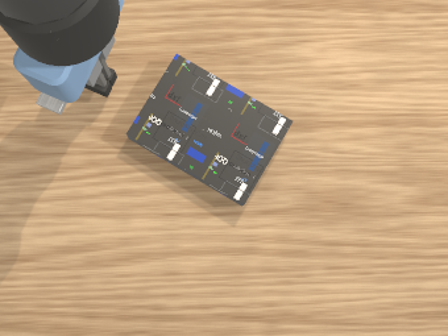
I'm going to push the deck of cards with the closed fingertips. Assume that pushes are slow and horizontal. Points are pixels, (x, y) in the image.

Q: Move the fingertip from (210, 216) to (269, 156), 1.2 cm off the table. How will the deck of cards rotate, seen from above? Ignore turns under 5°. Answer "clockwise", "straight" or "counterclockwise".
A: counterclockwise
